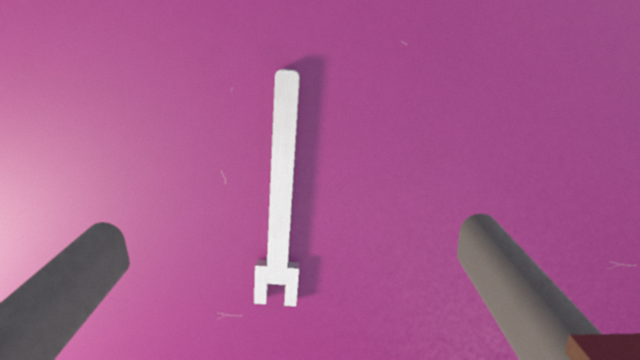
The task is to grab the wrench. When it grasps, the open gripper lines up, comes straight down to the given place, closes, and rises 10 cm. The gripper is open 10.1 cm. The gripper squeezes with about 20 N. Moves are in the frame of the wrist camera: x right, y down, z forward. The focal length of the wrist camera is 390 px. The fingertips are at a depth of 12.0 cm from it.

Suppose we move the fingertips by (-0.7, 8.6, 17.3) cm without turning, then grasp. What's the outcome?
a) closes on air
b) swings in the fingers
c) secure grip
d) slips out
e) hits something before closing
a

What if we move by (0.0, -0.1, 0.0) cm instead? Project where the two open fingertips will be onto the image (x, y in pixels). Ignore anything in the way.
(130, 243) and (456, 236)

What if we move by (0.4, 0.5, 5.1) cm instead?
(194, 238) and (424, 233)

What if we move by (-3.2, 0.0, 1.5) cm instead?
(59, 238) and (349, 232)
